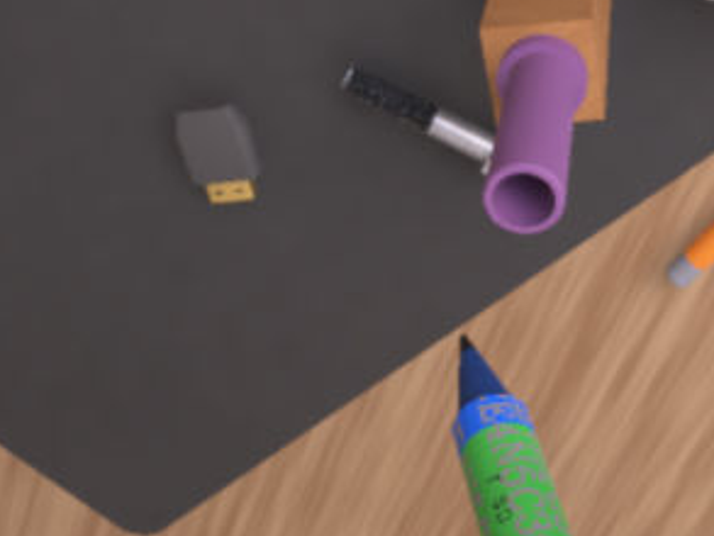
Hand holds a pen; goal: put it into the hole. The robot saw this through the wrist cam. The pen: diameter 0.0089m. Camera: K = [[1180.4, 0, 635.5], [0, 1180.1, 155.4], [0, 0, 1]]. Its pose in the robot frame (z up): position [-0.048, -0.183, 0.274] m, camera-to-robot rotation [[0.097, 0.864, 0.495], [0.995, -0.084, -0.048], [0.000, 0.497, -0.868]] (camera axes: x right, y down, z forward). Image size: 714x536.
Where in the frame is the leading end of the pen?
(463, 337)

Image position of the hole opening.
(523, 200)

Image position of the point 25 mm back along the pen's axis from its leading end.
(510, 486)

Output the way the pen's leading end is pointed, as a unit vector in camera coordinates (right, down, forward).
[-0.32, -0.53, 0.79]

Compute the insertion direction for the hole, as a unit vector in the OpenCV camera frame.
[0.00, -0.50, 0.87]

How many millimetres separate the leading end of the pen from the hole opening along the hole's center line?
39 mm

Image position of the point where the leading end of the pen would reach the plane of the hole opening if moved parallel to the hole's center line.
(495, 176)

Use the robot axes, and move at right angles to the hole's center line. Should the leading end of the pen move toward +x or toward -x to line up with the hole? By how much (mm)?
+x, 5 mm

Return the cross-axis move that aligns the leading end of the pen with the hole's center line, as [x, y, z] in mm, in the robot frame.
[4.7, 3.7, 0.0]

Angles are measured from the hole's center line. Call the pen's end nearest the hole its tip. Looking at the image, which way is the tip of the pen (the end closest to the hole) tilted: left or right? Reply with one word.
left

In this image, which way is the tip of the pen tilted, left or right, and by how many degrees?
Left, 19 degrees

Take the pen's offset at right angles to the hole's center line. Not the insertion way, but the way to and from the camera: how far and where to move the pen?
3 mm farther from the camera

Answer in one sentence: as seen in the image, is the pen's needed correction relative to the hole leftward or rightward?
Its needed correction is rightward.

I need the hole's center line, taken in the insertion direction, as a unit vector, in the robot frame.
[0.00, 0.00, -1.00]

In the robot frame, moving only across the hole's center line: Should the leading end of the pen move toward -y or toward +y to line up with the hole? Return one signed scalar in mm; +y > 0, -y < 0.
4

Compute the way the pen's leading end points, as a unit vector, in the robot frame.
[-0.10, -0.31, -0.95]
